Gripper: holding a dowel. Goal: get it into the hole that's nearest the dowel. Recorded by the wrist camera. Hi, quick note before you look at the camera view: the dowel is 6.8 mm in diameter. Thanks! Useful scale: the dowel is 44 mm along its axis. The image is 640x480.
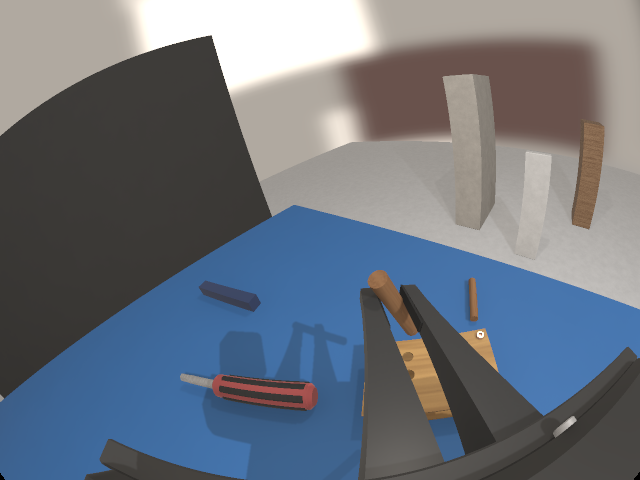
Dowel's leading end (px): (412, 328)
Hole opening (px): (408, 374)
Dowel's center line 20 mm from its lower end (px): (399, 311)
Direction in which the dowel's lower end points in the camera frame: [0.53, 0.63, 0.57]
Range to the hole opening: 16.0 cm
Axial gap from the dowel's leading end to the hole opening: 51 mm
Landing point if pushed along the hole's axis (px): (410, 377)
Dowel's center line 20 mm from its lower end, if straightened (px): (411, 298)
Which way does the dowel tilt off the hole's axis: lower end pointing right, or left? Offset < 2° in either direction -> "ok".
Right
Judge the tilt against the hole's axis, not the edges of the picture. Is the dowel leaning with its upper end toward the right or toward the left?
Its upper end is leaning toward the left.
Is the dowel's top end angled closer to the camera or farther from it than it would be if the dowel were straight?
It's angled closer to the camera.
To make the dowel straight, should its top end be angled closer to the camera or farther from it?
It should be angled farther from the camera.
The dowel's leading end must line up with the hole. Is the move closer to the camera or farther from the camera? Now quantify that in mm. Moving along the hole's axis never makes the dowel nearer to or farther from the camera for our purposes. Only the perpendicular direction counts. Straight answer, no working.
2 mm farther
